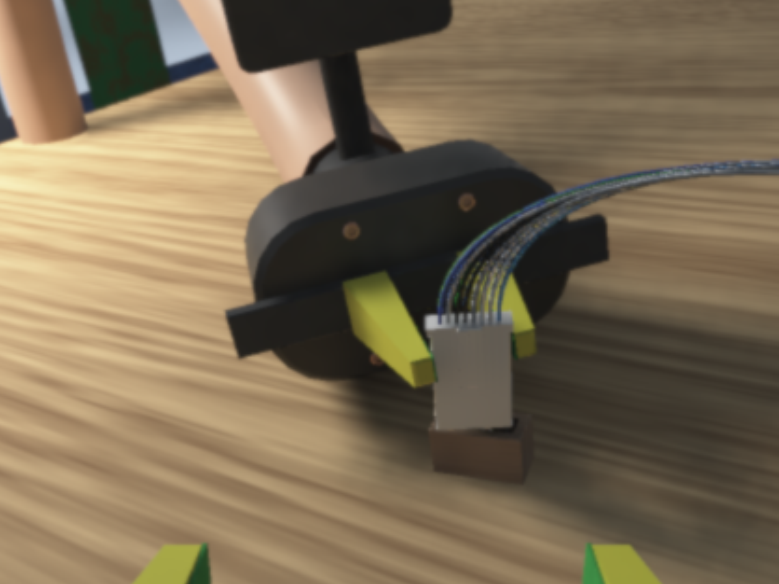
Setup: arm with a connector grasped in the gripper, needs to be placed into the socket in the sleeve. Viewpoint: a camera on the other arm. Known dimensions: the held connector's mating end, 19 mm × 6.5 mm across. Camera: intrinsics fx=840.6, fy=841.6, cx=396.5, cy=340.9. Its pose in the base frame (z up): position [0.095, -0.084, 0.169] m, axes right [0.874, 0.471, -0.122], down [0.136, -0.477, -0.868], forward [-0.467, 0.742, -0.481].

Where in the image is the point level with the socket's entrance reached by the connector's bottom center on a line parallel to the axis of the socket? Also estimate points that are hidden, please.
[474, 432]

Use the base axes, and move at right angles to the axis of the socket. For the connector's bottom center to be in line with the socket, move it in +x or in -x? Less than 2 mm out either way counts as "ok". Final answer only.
ok

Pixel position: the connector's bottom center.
[473, 421]

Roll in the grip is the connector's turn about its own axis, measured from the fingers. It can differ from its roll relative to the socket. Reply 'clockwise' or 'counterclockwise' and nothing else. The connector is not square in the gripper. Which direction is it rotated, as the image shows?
clockwise

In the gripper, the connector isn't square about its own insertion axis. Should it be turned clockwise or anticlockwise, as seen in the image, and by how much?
anticlockwise, 15.0°

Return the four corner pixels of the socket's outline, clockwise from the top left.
[449, 410], [520, 418], [513, 433], [440, 424]

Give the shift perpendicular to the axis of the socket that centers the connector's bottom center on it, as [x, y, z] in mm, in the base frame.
[-0.6, 4.9, 0.0]

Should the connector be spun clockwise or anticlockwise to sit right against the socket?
clockwise

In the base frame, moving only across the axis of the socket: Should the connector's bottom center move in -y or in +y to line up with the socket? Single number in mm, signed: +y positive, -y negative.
+5

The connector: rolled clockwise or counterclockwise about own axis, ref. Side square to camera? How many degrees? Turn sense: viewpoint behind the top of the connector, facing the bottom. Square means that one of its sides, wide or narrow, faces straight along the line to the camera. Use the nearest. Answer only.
counterclockwise, 1.4°

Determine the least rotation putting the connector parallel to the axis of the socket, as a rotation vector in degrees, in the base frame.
[2, -2, 0]

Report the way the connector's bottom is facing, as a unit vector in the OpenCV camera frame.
[0.08, 0.88, 0.47]

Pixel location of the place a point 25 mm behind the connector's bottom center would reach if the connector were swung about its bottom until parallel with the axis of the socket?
[465, 336]

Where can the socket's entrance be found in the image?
[480, 421]

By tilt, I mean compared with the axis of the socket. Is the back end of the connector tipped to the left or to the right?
right

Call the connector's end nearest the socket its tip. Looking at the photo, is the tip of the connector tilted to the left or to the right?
To the left.

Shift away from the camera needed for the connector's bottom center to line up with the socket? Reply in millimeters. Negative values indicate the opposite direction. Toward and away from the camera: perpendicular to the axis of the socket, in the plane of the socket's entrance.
+5

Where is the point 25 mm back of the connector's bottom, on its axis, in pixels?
[469, 335]
